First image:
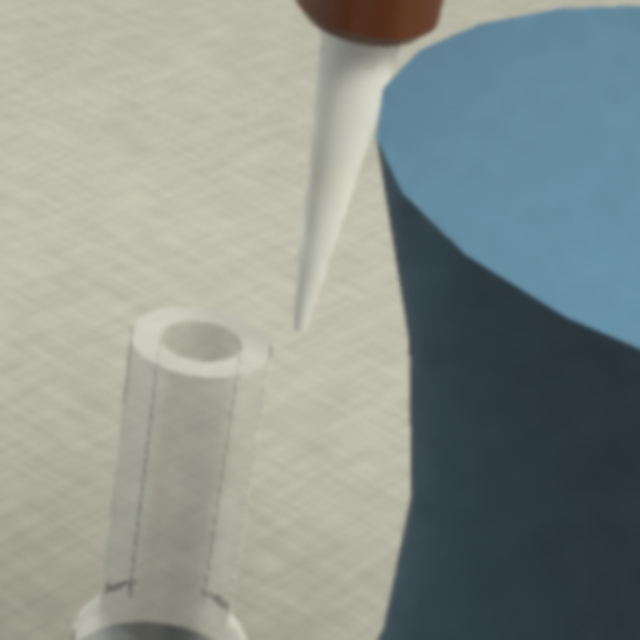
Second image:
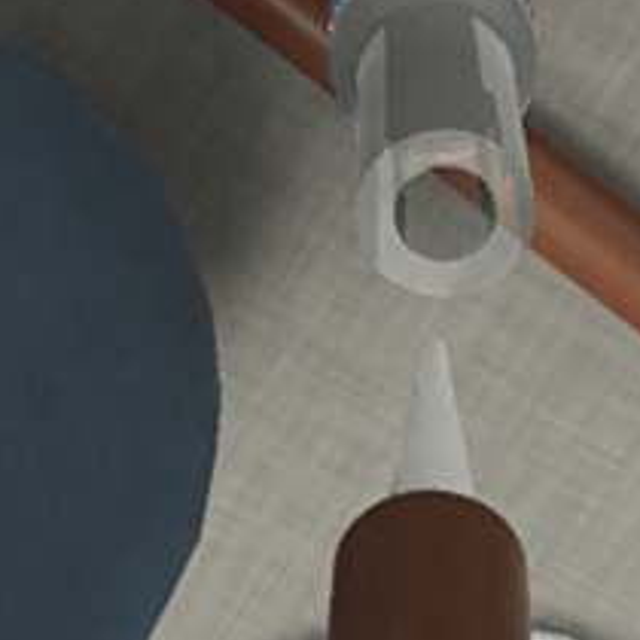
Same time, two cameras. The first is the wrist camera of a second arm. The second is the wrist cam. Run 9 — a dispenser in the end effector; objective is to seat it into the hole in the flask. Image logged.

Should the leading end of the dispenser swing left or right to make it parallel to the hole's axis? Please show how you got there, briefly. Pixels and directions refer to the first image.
Leading end at (299, 327)
20 mm back along its center line: (351, 80)
If it were straight, that would be at (342, 74)
The difference has a component of 9.5 px right
At about 14.1 px/mm, that's 9.5 / 14.1 = 0.7 mm
Its tail end leans asin(0.7 / 20) = 2° that way, so its leading end points left
So: right

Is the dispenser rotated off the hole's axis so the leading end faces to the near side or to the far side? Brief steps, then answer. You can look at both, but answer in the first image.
Leading end at (299, 327)
20 mm back along its center line: (351, 80)
If it were straight, that would be at (342, 74)
The difference has a component of 3.9 px to the near side
At about 5.33 px/mm, that's 3.9 / 5.33 = 0.7 mm
Its tail end leans asin(0.7 / 20) = 2° that way, so its leading end points to the far side
So: far side

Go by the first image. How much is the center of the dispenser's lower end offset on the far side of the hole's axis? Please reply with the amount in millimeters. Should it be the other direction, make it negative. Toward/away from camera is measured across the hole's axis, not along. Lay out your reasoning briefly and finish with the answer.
The first image: leading end at (299, 327), hole at (201, 341)
The second image: leading end at (434, 346), hole at (445, 214)
Let g be the gap along the axis, d the offset away from the first image's camera, and s the offset to the right in the first image
s ≈ 7.4 mm
In the first image it looks 2.0 mm out along the axis: 0.88 g + 0.47 d - 0.01 s = 2.0
In the second image it looks -1.3 mm across the axis (right is positive): 1.0 d + 0.03 s = -1.3
Solving: g = 3.2 mm, d = -1.5 mm
So: -1.5

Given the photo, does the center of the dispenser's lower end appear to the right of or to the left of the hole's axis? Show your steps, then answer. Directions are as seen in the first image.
Leading end at (299, 327), hole at (201, 341)
Gap along the axis ≈ 3.2 mm
Pushed straight in, it lands at (293, 364)
Its miss has a component of 94.9 px right
Scale that way ≈ 12.78 px/mm
Offset = 94.9 / 12.78 = 7.4 mm
So: right
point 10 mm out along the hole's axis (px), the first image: (217, 222)
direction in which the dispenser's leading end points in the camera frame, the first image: [-0.14, 0.73, 0.67]
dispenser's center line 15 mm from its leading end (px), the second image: (432, 472)
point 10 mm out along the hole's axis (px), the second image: (450, 279)
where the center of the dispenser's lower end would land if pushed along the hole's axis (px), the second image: (433, 324)
